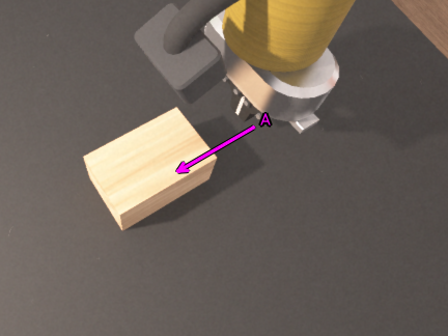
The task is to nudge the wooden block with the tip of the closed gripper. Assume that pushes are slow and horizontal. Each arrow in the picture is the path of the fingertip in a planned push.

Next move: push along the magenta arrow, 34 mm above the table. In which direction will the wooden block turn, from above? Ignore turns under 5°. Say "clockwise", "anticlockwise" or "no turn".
clockwise
